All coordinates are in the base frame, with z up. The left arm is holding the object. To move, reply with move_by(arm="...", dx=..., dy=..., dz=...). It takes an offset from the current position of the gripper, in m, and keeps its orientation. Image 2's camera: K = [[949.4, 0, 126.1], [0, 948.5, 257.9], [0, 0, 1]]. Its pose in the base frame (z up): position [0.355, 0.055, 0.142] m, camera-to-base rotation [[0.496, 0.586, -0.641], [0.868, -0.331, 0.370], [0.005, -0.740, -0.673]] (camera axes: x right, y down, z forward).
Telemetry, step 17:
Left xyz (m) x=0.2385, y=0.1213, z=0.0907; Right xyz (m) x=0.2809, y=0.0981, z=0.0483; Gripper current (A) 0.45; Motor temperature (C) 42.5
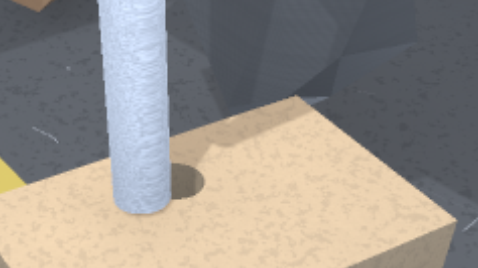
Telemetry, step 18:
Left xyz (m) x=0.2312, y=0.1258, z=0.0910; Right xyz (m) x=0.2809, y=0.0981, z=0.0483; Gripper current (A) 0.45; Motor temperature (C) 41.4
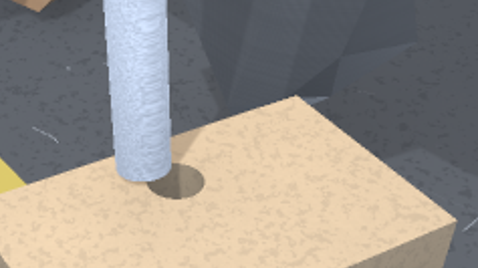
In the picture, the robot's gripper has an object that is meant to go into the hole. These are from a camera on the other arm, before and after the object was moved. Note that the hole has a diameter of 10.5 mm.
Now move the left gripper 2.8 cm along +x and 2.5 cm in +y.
move_by(arm="left", dx=0.0280, dy=0.0250, dz=0.0000)
